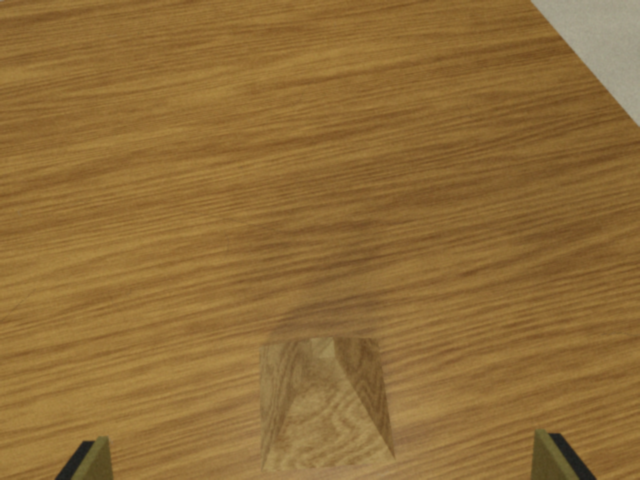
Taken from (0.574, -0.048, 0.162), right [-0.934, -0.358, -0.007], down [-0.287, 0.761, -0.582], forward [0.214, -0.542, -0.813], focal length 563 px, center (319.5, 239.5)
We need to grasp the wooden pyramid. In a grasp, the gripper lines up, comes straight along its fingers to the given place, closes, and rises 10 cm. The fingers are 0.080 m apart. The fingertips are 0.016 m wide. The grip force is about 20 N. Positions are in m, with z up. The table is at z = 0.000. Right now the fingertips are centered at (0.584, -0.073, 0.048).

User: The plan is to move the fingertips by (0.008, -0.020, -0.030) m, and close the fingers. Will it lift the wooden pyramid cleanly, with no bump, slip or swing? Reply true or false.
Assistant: false

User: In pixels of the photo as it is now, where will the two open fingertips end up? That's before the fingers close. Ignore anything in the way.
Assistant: (166, 413) and (477, 408)

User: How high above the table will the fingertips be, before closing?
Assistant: 0.018 m

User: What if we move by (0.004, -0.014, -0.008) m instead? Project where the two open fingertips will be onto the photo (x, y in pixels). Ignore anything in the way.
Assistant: (143, 409) and (509, 403)

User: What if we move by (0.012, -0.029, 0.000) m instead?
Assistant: (138, 324) and (495, 318)

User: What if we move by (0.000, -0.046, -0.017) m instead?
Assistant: (231, 313) and (539, 308)
